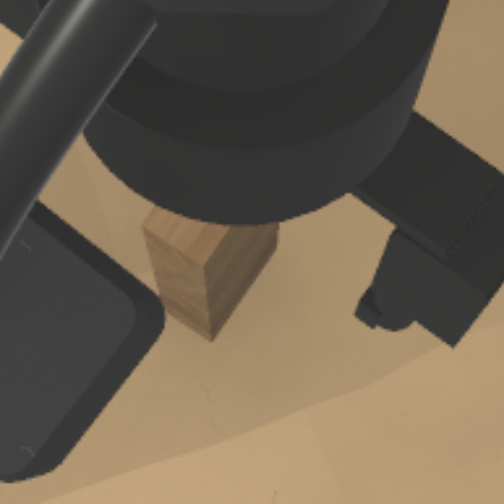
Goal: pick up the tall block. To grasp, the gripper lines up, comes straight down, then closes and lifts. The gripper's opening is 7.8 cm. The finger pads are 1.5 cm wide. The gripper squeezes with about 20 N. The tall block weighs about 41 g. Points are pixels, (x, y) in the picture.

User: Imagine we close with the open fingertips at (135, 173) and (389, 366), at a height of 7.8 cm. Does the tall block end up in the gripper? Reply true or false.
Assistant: true
